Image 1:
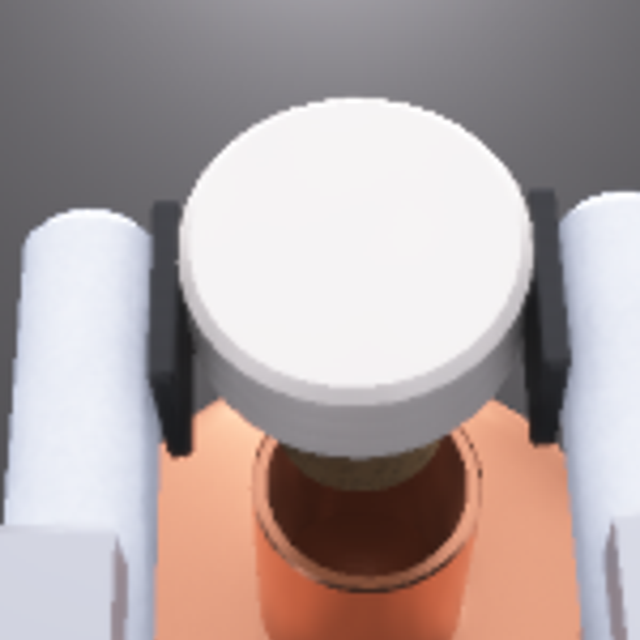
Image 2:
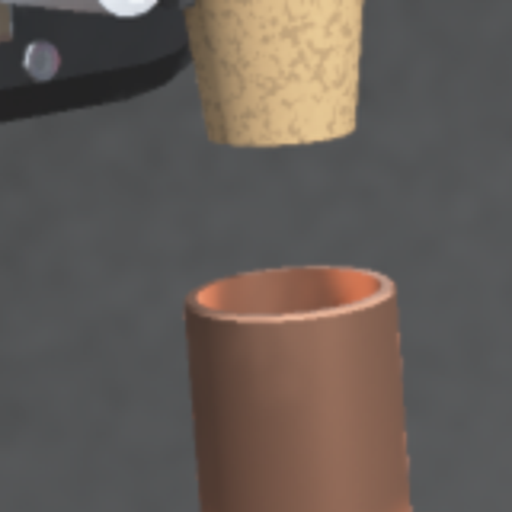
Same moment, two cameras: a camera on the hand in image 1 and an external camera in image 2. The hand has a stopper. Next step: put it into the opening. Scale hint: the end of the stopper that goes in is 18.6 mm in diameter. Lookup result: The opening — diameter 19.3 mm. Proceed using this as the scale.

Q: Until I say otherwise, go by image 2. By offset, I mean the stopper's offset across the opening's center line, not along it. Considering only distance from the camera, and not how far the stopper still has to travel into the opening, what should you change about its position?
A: Move it closer to the camera
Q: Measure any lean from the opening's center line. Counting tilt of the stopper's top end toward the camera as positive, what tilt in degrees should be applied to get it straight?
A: 3°
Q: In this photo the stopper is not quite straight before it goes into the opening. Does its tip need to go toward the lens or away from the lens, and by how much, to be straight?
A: Away from the lens, 3°
